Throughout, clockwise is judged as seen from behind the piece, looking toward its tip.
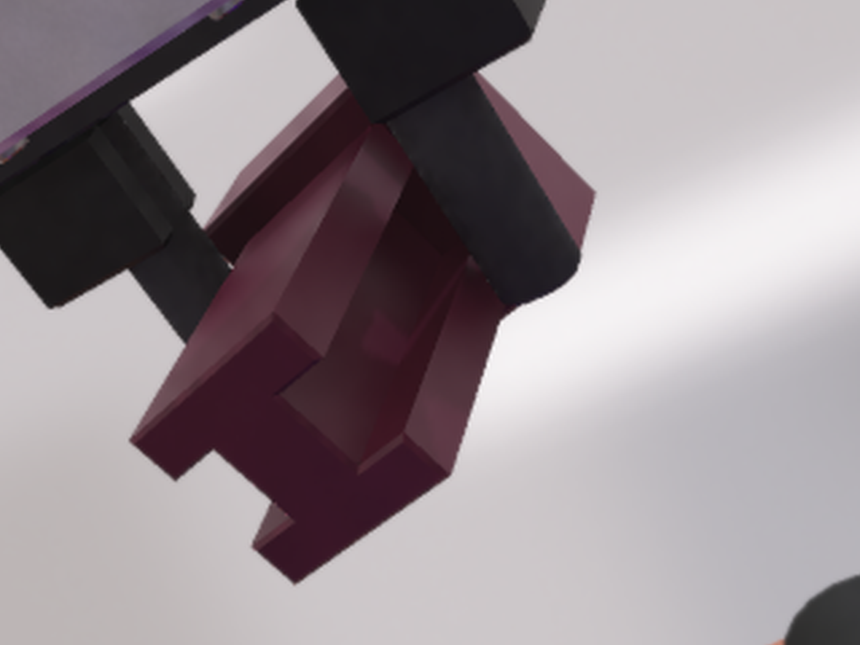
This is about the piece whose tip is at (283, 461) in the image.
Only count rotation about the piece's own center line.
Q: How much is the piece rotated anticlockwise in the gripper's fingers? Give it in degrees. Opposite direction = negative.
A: -13
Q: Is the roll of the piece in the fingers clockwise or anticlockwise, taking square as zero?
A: clockwise
